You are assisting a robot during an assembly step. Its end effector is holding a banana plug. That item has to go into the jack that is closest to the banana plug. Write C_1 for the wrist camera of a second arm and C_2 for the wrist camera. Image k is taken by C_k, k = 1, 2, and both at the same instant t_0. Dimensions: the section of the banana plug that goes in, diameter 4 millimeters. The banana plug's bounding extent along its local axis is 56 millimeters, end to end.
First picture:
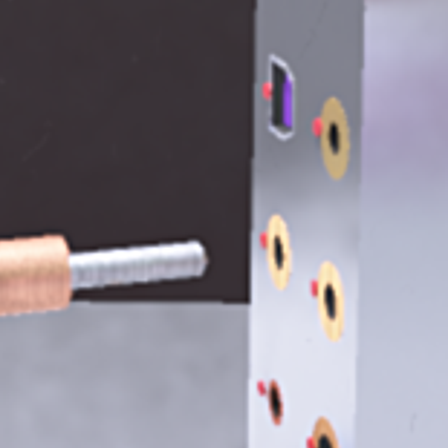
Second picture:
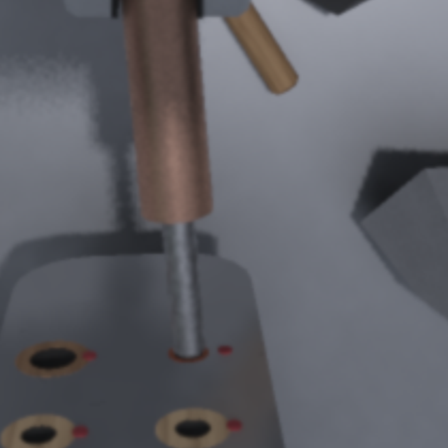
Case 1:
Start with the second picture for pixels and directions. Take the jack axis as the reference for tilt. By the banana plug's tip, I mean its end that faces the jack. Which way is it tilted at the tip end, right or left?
right
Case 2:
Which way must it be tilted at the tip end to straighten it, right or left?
left
